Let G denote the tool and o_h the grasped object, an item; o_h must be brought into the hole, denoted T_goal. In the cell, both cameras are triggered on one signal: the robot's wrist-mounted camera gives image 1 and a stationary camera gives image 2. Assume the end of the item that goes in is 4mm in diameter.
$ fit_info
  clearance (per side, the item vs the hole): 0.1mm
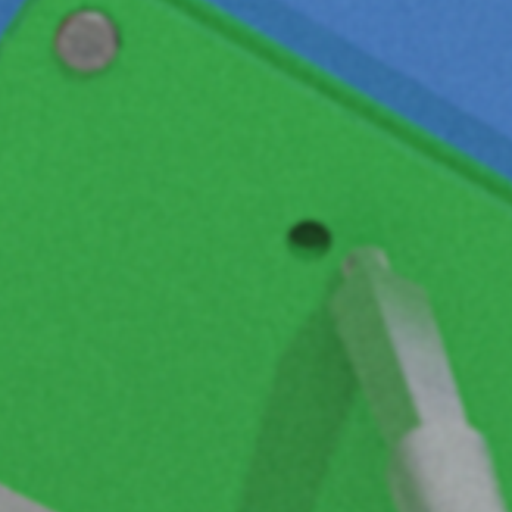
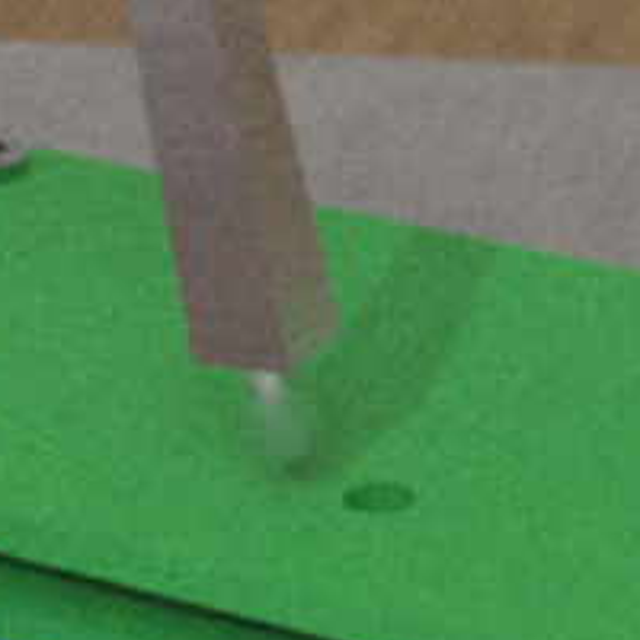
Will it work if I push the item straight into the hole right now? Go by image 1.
Not yet. Swing the item's tail end 8.2° to the left, pivoting on its tip. Move the item 5.0 mm to the left and 0.9 mm nearer to the camera. Then guide it straight in.
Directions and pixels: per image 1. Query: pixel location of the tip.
[364, 264]
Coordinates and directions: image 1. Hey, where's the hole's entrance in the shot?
[309, 240]
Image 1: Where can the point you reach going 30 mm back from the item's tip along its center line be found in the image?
[427, 436]
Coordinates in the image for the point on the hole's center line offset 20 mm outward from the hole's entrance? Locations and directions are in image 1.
[309, 348]
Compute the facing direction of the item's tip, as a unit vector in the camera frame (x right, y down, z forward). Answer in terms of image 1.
[-0.23, -0.37, 0.90]
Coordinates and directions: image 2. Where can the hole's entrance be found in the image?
[379, 498]
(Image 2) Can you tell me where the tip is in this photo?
[289, 445]
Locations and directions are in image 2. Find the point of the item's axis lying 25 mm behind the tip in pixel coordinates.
[199, 33]
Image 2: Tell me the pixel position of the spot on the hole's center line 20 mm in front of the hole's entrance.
[365, 173]
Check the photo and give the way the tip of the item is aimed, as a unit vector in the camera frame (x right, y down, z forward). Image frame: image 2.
[0.14, 0.84, 0.53]
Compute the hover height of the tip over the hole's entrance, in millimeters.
3.2 mm
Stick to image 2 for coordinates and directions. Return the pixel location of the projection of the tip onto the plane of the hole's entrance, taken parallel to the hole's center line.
[292, 495]
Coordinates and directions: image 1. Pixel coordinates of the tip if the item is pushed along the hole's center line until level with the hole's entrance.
[363, 248]
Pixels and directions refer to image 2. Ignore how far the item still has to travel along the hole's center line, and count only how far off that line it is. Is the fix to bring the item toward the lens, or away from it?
Toward the lens, 0.8 mm.
